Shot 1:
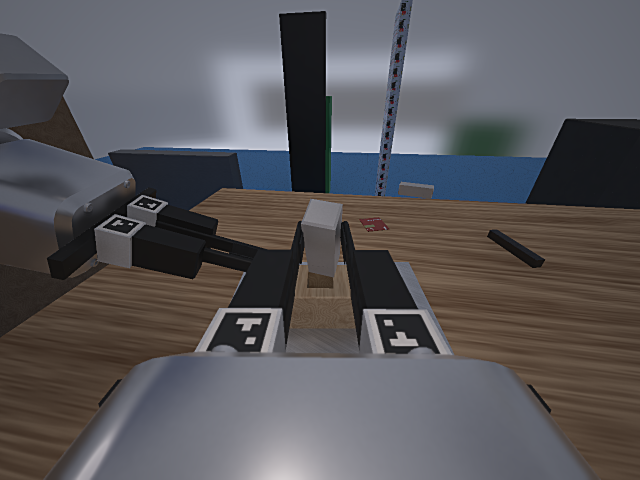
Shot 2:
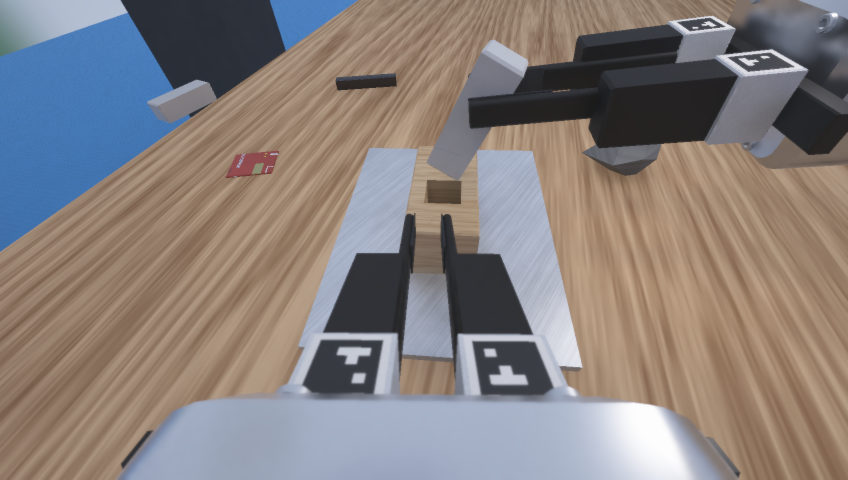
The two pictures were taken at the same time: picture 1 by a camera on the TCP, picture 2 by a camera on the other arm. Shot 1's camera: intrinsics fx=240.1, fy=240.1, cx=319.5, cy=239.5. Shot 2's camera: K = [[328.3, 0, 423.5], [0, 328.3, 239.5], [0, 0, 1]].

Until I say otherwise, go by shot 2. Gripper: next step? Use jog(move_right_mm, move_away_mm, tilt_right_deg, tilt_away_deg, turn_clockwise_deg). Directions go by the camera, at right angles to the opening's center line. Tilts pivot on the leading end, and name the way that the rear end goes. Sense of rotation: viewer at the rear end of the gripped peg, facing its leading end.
jog(-1.4, -3.0, -24, 2, -15)

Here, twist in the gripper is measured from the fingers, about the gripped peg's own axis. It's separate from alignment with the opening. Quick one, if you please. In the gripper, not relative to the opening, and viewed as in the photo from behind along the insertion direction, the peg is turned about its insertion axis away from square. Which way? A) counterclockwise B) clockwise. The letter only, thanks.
B

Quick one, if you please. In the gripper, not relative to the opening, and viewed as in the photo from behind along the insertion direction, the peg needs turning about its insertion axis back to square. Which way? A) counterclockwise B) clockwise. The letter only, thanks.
A

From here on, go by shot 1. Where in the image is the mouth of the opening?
(320, 279)

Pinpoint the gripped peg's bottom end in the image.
(324, 264)

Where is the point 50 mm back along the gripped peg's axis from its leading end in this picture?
(322, 218)

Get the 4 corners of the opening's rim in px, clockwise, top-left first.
(308, 271), (332, 271), (333, 288), (306, 288)

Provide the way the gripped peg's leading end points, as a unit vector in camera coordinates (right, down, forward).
[0.04, 0.56, 0.82]

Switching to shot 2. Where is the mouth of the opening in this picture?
(443, 191)

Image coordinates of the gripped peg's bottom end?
(446, 164)

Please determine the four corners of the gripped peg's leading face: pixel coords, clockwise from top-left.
(437, 149), (463, 164), (455, 180), (428, 164)

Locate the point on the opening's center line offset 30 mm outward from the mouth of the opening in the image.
(443, 140)

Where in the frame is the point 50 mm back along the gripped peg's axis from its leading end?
(499, 68)

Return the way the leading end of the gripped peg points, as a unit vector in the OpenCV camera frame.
[-0.37, 0.58, 0.73]

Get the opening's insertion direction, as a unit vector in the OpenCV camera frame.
[0.04, 0.67, 0.74]

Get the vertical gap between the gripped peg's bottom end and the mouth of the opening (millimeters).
15.0 mm

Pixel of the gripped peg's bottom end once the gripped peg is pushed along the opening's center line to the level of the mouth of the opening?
(446, 187)

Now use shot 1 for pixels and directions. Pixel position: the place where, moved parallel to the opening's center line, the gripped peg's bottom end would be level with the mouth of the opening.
(324, 280)
